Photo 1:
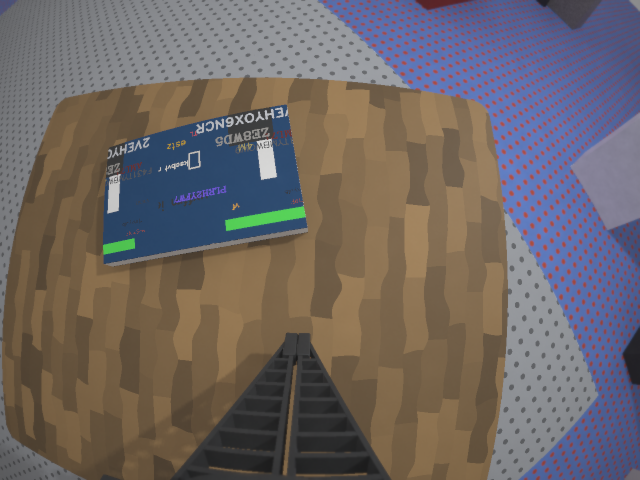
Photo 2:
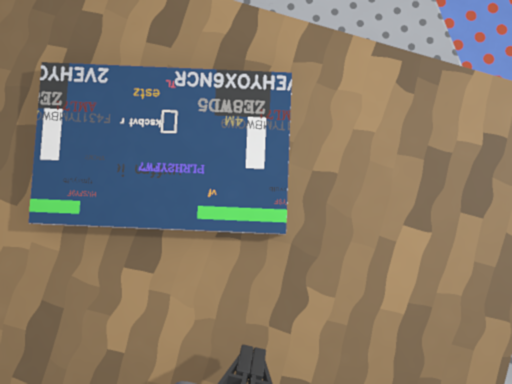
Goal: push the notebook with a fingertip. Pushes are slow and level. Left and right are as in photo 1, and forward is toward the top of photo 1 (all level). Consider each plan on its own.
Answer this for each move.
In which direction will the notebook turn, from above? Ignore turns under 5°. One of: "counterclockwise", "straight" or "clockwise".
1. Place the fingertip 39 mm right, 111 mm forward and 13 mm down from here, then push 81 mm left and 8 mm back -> straight
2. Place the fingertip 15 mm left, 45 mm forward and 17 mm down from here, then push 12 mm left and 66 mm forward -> counterclockwise
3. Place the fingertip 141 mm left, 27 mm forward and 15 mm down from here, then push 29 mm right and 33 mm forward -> clockwise
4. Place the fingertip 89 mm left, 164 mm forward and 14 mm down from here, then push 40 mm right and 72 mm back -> clockwise
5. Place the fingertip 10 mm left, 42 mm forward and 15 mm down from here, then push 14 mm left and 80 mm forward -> counterclockwise
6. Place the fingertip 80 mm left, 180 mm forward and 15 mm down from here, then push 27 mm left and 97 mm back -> counterclockwise
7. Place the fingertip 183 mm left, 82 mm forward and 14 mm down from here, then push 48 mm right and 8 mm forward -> straight
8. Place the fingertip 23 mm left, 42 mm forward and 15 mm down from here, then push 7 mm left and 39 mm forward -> counterclockwise
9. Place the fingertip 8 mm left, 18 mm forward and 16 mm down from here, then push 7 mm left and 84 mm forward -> counterclockwise
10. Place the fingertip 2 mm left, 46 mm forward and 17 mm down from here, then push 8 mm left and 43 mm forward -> counterclockwise
